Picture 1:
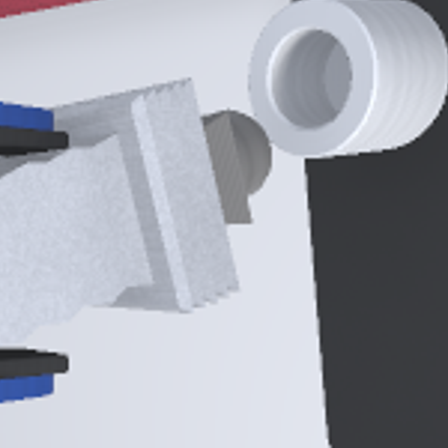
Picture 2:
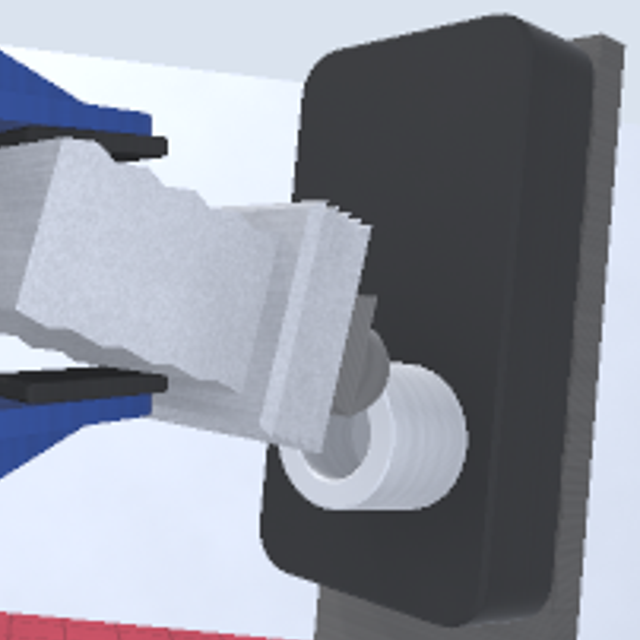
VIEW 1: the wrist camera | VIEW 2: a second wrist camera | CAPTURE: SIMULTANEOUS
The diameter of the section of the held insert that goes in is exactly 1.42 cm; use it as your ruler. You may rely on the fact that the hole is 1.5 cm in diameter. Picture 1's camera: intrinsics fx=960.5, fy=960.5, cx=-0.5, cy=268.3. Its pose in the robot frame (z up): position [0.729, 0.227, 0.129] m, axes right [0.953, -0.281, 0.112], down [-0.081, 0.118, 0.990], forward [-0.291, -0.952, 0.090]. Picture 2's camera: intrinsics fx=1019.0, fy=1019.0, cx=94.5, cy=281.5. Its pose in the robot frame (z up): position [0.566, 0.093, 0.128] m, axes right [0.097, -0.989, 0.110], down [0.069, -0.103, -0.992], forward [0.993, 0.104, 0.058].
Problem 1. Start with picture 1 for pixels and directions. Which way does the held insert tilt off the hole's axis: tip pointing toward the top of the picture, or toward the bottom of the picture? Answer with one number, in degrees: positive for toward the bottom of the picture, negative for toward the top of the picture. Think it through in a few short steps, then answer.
Tip at (241, 150)
30 mm back along its center line: (99, 204)
If it were straight, that would be at (95, 166)
The difference has a component of 38.3 px toward the bottom of the picture
At about 7.01 px/mm, that's 38.3 / 7.01 = 5.5 mm
Its tail end leans asin(5.5 / 30) = 11° that way, so its tip points toward the top of the picture
Answer: -11

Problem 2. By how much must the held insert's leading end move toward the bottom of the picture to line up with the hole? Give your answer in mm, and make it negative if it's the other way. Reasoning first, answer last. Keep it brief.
Tip at (241, 150), hole at (307, 79)
Gap along the axis ≈ 5.9 mm
Pushed straight in, it lands at (267, 147)
Its miss has a component of 65.1 px toward the bottom of the picture
Scale that way ≈ 6.39 px/mm
Offset = 65.1 / 6.39 = 10.2 mm
Answer: -10.2

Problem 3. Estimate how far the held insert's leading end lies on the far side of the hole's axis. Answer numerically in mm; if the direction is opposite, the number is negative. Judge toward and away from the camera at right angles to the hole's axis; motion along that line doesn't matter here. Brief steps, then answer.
Picture 1: tip at (241, 150), hole at (307, 79)
Picture 2: tip at (355, 373), hole at (331, 431)
Let g be the gap along the axis, d the offset away from picture 1's camera, and s the offset downward in picture 1
s ≈ 10.2 mm
In picture 1 it looks 9.9 mm out along the axis: 0.63 g + 0.78 d - 0.04 s = 9.9
In picture 2 it looks -3.3 mm out along the axis: 0.67 g - 0.74 d - 0.11 s = -3.3
Solving: g = 6.0 mm, d = 8.4 mm
Answer: 8.4
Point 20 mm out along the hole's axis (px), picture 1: (214, 84)
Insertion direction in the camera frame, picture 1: [0.83, -0.14, 0.54]
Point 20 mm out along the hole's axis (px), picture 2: (238, 426)
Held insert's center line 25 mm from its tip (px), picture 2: (240, 327)
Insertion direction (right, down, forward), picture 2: [0.82, 0.12, 0.56]
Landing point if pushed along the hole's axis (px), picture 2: (381, 376)
